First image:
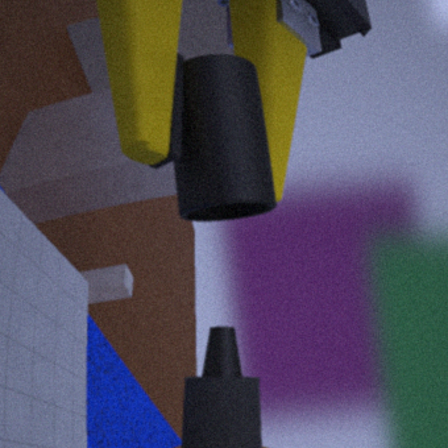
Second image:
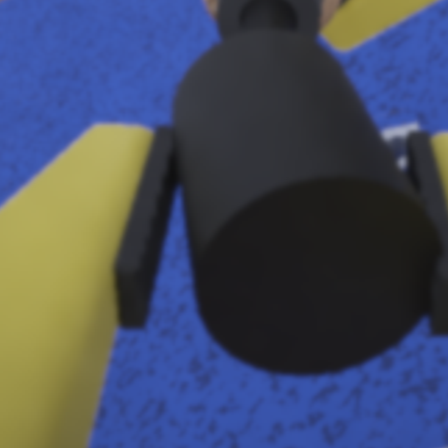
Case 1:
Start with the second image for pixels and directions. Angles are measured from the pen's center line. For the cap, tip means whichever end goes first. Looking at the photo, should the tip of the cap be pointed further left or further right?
It should be pointed further right.

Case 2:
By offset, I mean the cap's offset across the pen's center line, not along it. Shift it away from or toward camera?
Away

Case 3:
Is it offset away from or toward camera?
Toward

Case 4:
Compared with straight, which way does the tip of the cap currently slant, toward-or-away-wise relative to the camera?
Away from the camera

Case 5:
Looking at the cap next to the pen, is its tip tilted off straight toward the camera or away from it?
Its tip is tilted off away from the camera.
